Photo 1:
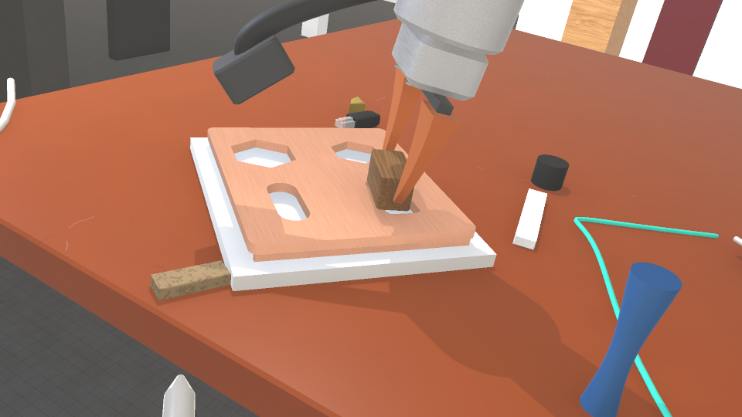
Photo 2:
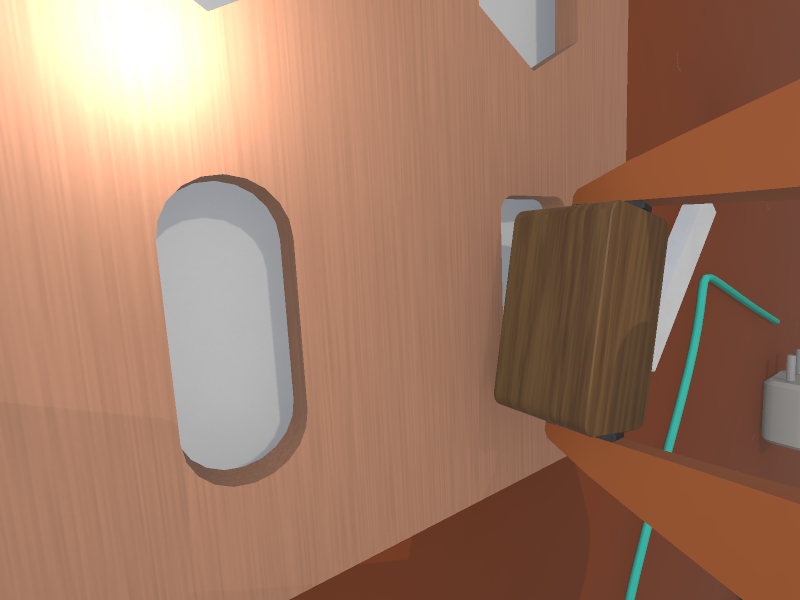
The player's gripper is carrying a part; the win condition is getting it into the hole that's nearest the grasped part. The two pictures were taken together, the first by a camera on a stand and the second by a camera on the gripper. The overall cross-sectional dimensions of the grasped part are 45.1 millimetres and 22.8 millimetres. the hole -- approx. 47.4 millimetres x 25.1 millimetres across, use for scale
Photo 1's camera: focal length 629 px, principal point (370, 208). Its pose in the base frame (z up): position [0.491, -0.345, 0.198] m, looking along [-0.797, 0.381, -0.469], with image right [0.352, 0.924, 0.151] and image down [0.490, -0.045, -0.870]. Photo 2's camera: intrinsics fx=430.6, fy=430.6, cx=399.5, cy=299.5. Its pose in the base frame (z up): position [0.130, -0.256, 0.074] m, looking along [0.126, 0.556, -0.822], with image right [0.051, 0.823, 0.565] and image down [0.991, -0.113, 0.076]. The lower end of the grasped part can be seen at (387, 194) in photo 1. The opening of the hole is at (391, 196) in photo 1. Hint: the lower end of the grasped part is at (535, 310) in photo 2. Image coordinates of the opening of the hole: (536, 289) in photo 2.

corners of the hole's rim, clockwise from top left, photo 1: (363, 181), (395, 180), (422, 212), (388, 214)
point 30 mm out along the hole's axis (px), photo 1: (399, 157)
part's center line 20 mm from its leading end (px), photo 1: (392, 168)
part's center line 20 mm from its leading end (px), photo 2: (615, 320)
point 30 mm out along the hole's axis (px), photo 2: (659, 298)
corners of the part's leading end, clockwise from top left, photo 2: (515, 208), (573, 227), (552, 400), (491, 404)
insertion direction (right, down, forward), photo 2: [-0.57, -0.08, 0.82]
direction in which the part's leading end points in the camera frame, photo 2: [-0.57, -0.08, 0.82]
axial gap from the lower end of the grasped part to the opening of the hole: 4.2 mm
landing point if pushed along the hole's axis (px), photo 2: (521, 309)
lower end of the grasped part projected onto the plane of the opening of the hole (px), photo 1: (386, 199)
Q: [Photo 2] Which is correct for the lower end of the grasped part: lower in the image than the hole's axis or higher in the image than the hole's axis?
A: lower
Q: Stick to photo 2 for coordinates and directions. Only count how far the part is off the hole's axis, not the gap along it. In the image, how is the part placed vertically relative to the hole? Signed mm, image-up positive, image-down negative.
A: -5.2 mm
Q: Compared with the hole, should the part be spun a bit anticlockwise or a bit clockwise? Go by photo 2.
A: anticlockwise
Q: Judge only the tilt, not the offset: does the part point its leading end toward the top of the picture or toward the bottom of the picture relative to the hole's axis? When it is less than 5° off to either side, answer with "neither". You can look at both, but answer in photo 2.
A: neither
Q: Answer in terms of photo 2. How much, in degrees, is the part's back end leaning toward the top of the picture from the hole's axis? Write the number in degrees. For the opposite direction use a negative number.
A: 0.0
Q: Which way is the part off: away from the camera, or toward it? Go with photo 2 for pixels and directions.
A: toward
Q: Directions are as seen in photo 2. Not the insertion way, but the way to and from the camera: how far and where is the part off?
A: 5.0 mm too close to the camera
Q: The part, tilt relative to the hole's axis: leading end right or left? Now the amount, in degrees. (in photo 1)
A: 0.0°
